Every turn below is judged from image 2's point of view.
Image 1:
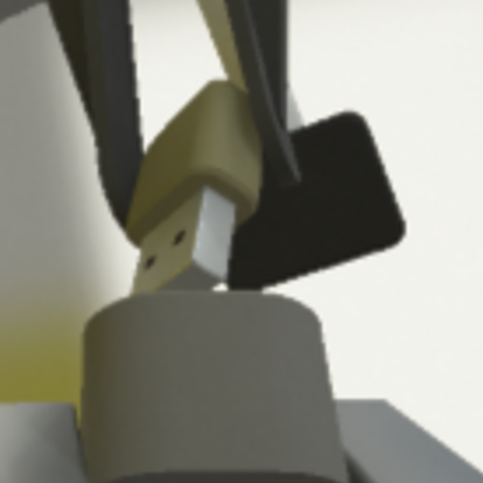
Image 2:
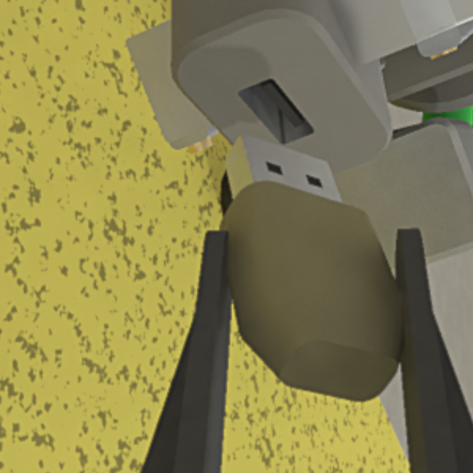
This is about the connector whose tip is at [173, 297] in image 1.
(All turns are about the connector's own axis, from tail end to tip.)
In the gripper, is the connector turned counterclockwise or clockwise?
clockwise
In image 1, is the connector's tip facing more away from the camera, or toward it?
toward
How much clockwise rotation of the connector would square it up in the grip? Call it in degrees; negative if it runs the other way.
-30
